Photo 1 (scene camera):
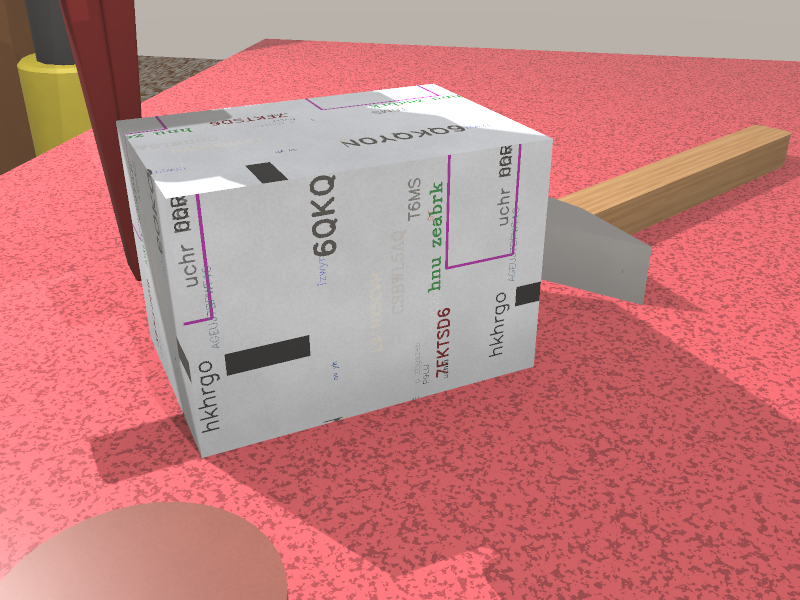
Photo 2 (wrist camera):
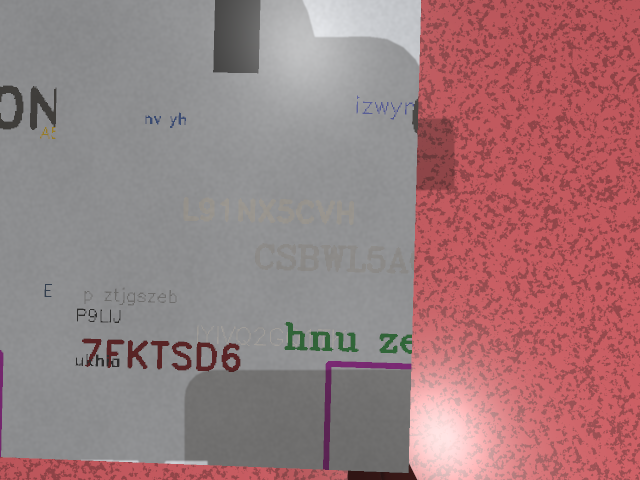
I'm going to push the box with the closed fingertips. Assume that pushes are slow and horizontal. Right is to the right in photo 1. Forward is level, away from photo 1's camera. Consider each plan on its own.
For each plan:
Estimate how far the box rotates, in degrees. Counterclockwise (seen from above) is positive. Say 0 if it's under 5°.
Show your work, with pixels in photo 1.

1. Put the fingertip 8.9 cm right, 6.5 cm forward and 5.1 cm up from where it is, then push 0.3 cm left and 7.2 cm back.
Center of mass: (332, 248)
Path: (373, 99) to (358, 151)
Looking along the push, its line passes 0.8 cm left of the center of mass.
Pushing on the left turns it clockwise.
Answer: -11

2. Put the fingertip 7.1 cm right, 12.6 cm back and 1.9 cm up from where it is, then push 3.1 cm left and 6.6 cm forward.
Center of mass: (332, 248)
Path: (280, 428) to (206, 301)
Looking along the push, its line passes 4.8 cm left of the center of mass.
Pushing on the left turns it clockwise.
Answer: -22

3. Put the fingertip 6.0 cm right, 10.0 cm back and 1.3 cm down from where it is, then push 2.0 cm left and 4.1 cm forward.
Center of mass: (332, 248)
Path: (259, 464) to (218, 384)
Looking along the push, its line passes 4.7 cm left of the center of mass.
Pushing on the left turns it clockwise.
Answer: -24

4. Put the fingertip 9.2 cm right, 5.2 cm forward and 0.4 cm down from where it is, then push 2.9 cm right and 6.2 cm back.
Center of mass: (332, 248)
Path: (381, 230) to (456, 294)
Looking along the push, its line passes 4.8 cm left of the center of mass.
Pushing on the left turns it clockwise.
Answer: -34

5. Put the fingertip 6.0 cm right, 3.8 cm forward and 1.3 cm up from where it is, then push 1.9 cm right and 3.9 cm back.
Center of mass: (332, 248)
Path: (303, 204) to (342, 242)
Looking along the push, its line passes 1.3 cm left of the center of mass.
Pushing on the left turns it clockwise.
Answer: -6
